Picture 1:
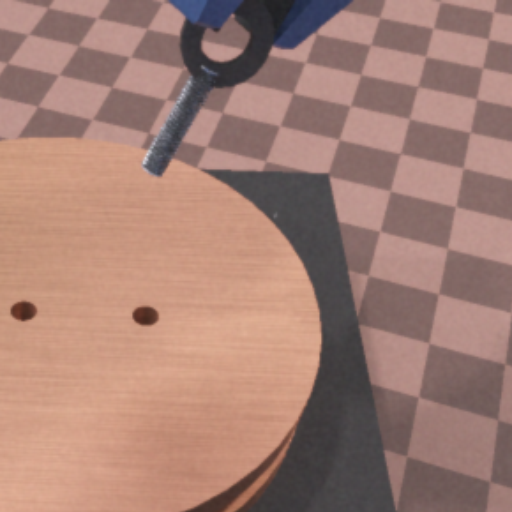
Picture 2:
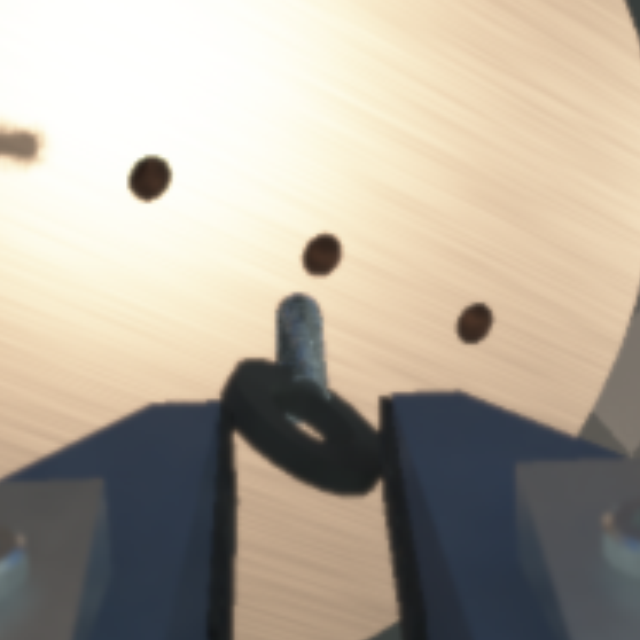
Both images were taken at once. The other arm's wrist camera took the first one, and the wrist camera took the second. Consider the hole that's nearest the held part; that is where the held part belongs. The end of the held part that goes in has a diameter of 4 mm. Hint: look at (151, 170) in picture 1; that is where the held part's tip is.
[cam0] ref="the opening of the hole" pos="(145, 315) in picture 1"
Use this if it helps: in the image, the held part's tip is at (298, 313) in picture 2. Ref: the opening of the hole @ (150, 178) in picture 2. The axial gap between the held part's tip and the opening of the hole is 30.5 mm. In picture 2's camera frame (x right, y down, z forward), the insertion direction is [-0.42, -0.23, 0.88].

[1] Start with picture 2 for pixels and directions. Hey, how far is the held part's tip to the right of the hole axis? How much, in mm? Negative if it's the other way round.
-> 0.4
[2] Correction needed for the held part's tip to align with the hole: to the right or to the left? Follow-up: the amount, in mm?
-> left, 0.4 mm
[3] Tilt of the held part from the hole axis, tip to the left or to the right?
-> right
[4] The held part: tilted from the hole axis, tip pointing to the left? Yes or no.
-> no
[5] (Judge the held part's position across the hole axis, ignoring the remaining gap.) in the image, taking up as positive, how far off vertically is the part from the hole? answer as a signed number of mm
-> -3.0 mm
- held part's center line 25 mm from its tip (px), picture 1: (239, 15)
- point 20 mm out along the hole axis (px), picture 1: (156, 232)
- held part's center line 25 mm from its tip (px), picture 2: (305, 447)
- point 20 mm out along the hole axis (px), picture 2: (239, 241)
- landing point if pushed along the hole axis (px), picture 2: (154, 206)
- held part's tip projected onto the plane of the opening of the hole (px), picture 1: (135, 305)
